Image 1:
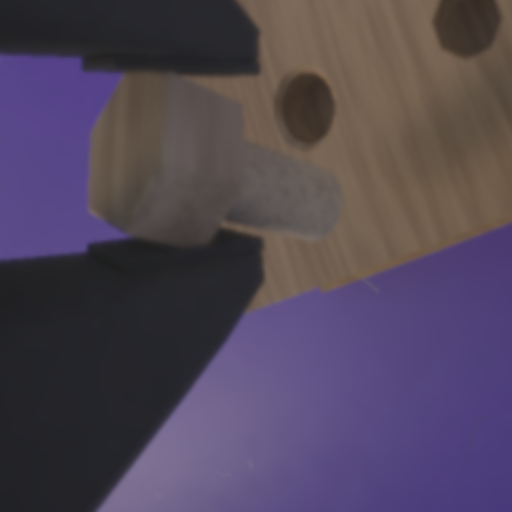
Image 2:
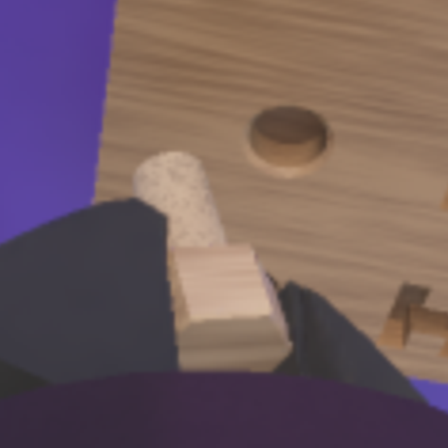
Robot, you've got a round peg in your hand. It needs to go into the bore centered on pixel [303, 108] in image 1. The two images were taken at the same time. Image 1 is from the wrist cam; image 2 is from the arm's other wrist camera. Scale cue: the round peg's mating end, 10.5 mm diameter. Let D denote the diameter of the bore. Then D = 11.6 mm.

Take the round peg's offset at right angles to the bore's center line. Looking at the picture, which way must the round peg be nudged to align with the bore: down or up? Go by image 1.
Up
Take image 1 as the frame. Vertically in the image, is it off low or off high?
Low
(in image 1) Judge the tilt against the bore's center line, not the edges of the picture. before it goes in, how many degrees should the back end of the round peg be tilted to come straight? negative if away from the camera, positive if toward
+4.2°
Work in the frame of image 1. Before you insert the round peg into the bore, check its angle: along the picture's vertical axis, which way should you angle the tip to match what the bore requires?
Up
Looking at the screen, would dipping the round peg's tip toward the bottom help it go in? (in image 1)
No
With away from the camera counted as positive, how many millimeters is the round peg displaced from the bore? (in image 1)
-8 mm
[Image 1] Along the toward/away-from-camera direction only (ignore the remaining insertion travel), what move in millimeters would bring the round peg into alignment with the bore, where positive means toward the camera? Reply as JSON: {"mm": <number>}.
{"mm": -8}
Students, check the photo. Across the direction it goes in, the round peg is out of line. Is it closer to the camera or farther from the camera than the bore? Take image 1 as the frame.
Closer
